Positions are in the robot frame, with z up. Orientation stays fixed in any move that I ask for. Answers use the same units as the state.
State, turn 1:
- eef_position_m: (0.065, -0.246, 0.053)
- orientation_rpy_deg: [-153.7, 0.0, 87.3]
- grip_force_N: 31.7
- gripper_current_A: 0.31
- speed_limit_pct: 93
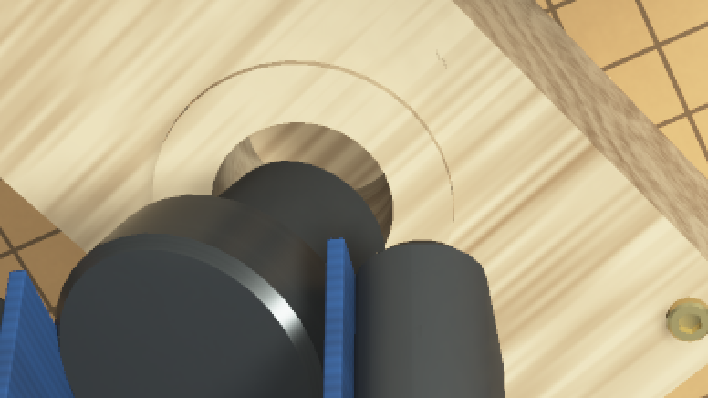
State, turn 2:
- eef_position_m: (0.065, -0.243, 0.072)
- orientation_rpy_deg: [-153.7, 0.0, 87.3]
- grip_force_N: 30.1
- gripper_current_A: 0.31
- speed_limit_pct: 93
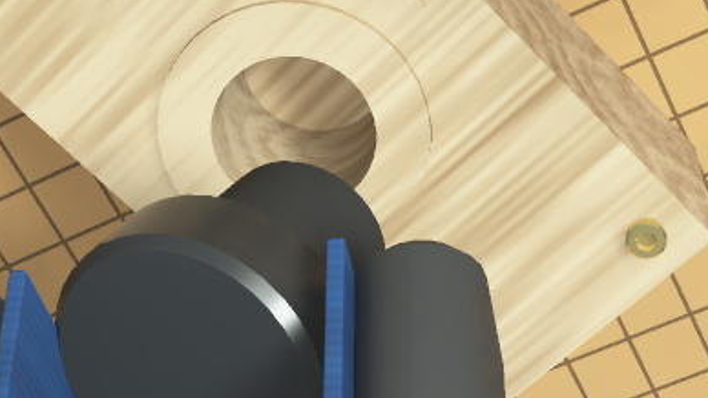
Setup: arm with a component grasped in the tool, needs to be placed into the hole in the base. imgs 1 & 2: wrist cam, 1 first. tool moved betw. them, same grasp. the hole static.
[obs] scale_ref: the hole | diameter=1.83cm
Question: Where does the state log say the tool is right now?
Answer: (0.065, -0.243, 0.072)

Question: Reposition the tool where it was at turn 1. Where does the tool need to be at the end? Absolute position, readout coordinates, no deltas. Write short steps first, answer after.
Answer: Now at (0.065, -0.243, 0.072)
Move by (0.000, -0.003, -0.019)
x: 0.065 + 0.000 = 0.065
y: -0.243 - 0.003 = -0.246
z: 0.072 - 0.019 = 0.053
=> (0.065, -0.246, 0.053)
